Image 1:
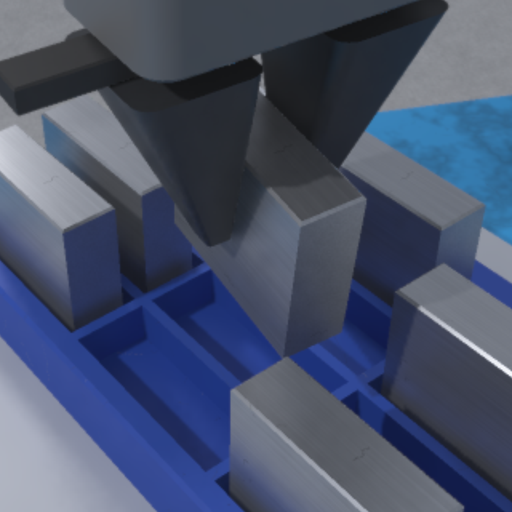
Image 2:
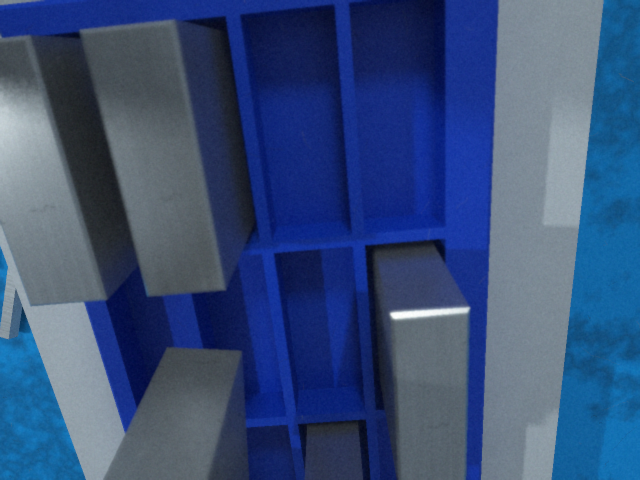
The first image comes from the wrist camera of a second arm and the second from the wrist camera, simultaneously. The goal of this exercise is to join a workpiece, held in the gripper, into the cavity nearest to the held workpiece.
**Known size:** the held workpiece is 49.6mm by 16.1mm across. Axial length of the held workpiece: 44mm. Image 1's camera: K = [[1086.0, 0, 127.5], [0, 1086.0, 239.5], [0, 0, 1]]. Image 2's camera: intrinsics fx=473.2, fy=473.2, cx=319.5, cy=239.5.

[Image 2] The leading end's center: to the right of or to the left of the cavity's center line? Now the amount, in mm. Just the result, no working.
0.0 mm
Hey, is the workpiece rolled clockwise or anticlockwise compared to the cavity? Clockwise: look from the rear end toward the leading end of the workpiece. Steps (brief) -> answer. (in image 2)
Across its leading end, its midline runs from [183, 426] to [244, 429]
Matched to the cavity, that would run from [183, 428] to [243, 426]
So it's rolled about 7° clockwise
So: Clockwise
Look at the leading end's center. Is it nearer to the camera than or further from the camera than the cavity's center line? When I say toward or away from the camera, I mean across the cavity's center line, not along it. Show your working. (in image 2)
Image 2: leading end at [213, 427], cavity at [238, 343]
Image 1: leading end at [253, 276], cavity at [245, 339]
Let g be the gap along the axis, d the offset away from image 2's camera, and s the offset to the right in image 2
s ≈ 0.0 mm
In image 2 it looks 20.3 mm out along the axis: 0.57 g + 0.82 d = 20.3
In image 1 it looks 15.2 mm out along the axis: 0.7 g - 0.68 d + 0.22 s = 15.2
Solving: g = 27.3 mm, d = 5.8 mm
So: Further
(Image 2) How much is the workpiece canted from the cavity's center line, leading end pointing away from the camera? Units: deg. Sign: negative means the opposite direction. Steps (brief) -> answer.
Leading end at [213, 427]
10 mm back along its center line: [202, 464]
If it were straight, that would be at [203, 461]
The difference has a component of 3.9 px further from the camera
At about 3.43 px/mm, that's 3.9 / 3.43 = 1.1 mm
Its rear end leans asin(1.1 / 10) = 6° that way, so its leading end points nearer to the camera
So: -6
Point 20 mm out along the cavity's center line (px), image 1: [246, 283]
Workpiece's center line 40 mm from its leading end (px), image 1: [264, 153]
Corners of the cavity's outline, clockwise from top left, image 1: [151, 300], [211, 268], [348, 381], [284, 422]
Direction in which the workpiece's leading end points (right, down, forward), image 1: [0.02, 0.69, 0.73]
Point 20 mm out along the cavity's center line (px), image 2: [225, 389]
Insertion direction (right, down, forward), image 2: [0.01, -0.36, 0.93]
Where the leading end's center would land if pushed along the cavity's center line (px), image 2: [233, 359]
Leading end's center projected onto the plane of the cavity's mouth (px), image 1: [251, 354]
